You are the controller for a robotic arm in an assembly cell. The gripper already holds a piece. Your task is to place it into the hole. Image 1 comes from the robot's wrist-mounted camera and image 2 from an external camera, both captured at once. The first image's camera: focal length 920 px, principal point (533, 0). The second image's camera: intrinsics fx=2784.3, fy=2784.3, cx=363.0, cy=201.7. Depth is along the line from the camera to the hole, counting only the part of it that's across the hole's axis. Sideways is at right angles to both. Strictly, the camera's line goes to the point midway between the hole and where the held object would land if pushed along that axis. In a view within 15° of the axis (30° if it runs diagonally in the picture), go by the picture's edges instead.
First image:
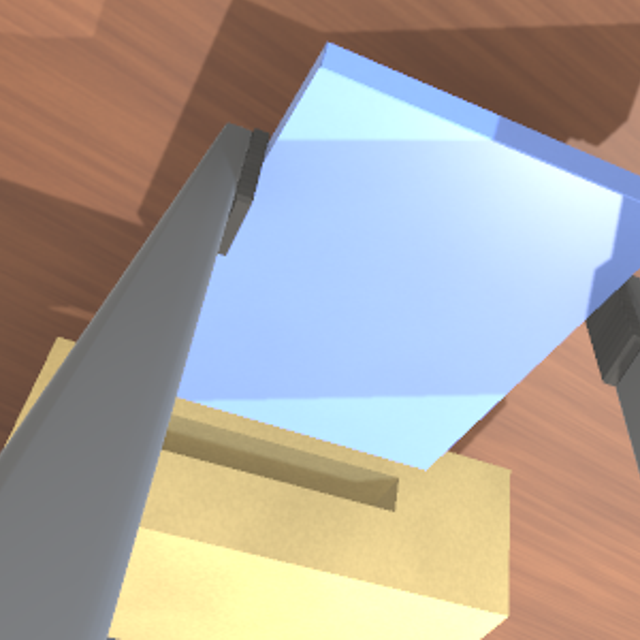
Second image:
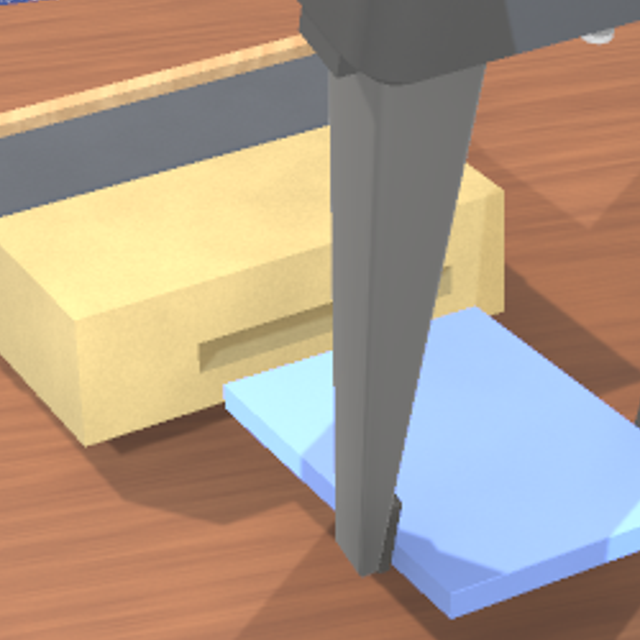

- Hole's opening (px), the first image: (256, 456)
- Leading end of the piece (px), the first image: (289, 415)
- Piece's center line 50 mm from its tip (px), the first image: (417, 258)
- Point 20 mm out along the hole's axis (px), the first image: (298, 398)
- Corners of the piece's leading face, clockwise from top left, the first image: (143, 357), (428, 443), (425, 470), (132, 384)
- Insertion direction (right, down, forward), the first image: [-0.49, 0.72, 0.49]
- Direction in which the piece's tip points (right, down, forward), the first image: [-0.50, 0.69, 0.52]
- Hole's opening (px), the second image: (328, 317)
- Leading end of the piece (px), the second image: (352, 355)
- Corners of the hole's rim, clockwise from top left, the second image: (198, 343), (452, 264), (452, 293), (199, 373)
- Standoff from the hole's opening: 11.2 mm
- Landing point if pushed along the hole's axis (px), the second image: (322, 329)
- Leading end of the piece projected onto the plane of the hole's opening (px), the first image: (266, 447)
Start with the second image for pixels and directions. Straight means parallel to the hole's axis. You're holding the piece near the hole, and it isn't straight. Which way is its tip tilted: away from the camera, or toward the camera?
away
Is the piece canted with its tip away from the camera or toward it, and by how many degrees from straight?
Tip away from the camera, 3°
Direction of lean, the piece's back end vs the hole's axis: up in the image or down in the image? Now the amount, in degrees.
Up, 1°
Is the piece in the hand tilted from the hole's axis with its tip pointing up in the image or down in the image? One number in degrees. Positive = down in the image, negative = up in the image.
1
